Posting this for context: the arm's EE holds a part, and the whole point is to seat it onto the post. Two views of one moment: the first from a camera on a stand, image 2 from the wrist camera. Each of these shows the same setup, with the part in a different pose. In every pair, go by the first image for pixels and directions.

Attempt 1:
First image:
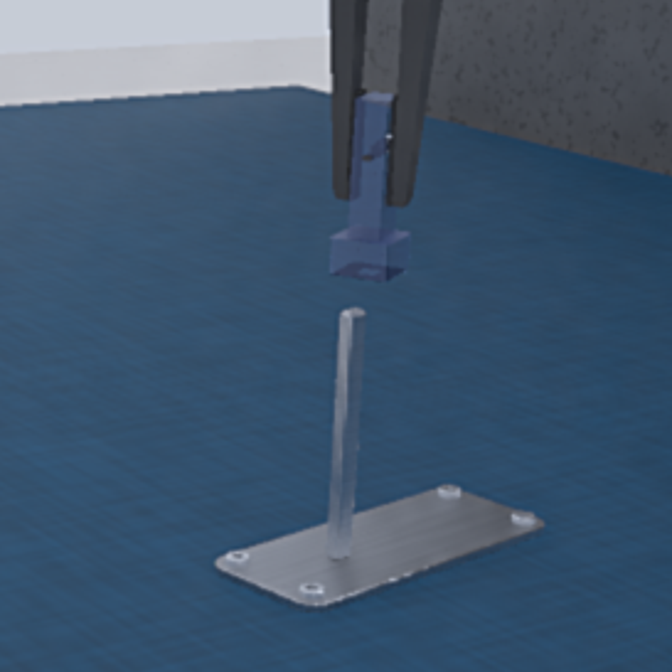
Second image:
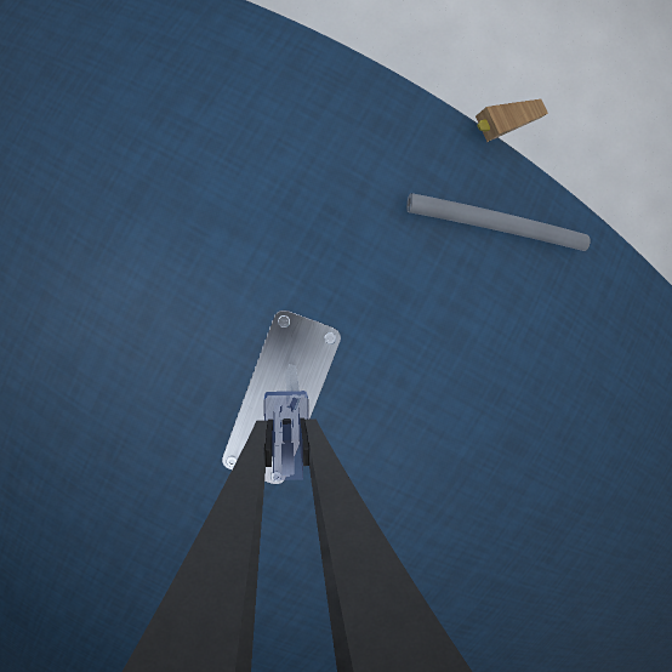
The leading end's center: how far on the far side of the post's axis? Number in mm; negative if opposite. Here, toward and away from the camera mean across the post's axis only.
0
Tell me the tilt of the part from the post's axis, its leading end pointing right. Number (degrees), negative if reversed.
0
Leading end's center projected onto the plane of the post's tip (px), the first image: (366, 310)

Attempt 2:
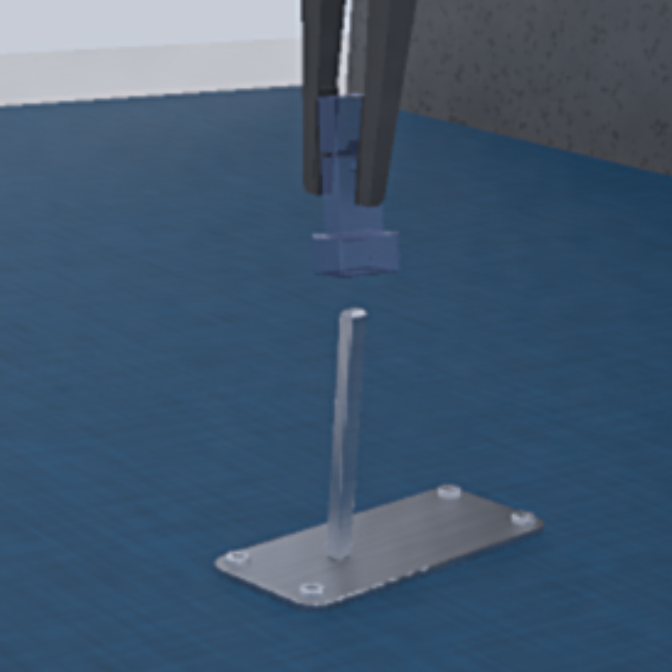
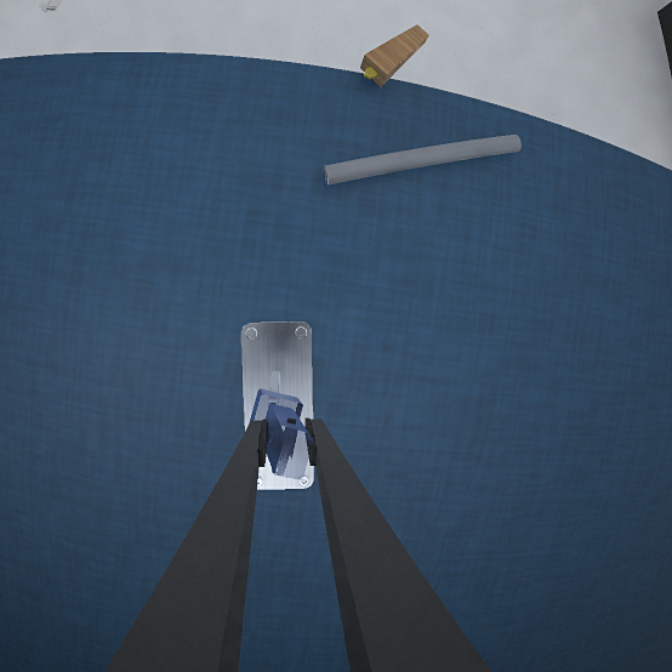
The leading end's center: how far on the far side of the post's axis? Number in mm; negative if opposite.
0
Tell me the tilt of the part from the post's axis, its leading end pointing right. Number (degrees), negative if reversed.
+6
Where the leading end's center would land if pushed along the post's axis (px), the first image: (353, 310)

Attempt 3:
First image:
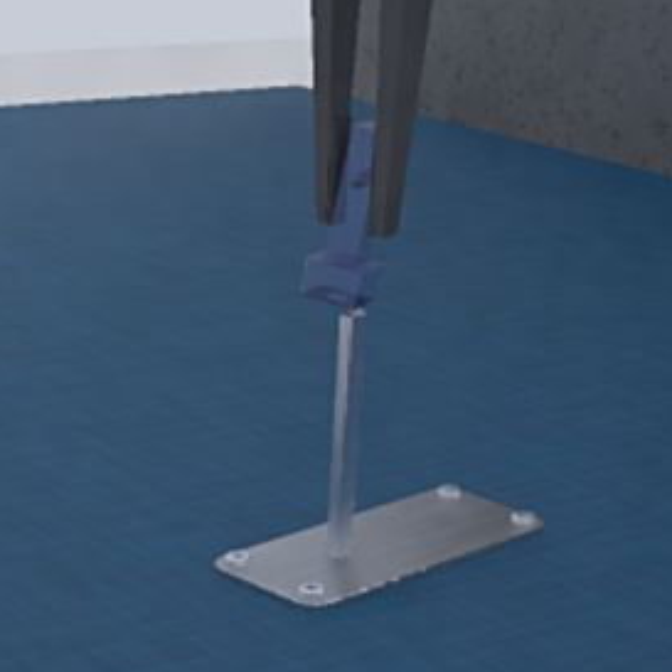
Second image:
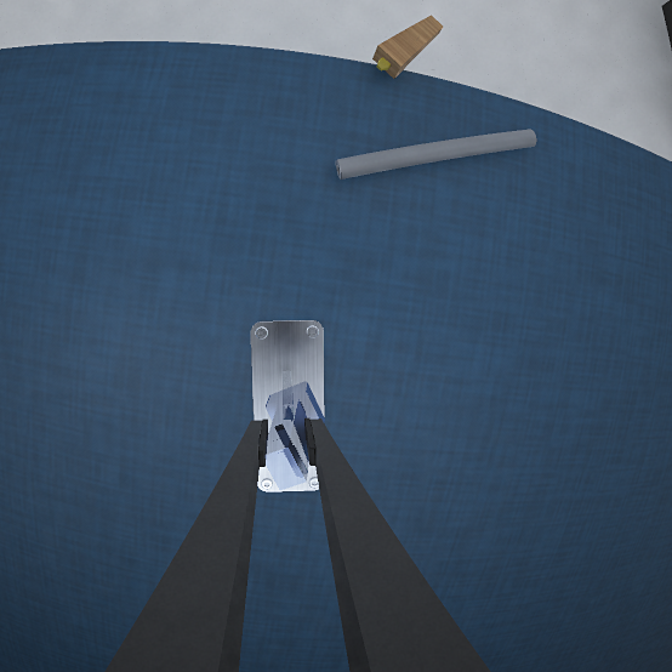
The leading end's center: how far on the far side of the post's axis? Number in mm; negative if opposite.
0
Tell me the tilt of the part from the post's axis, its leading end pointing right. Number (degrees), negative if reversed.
-9
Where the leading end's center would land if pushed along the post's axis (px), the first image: (337, 309)

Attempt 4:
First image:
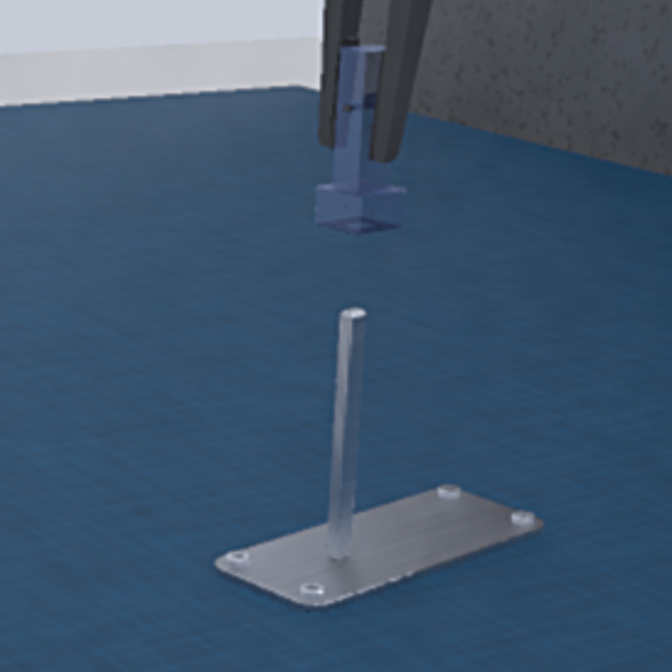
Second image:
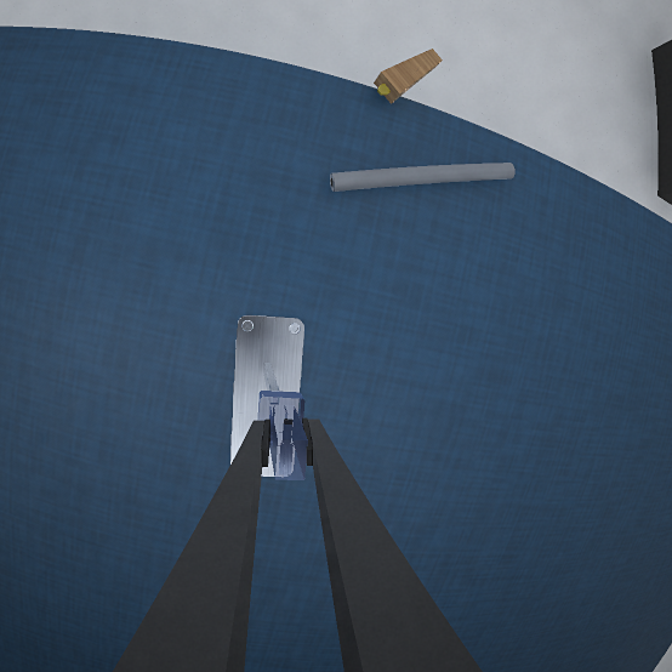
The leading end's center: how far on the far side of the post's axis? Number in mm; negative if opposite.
0
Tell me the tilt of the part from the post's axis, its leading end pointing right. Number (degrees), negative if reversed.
0
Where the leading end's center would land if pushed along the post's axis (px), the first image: (353, 310)
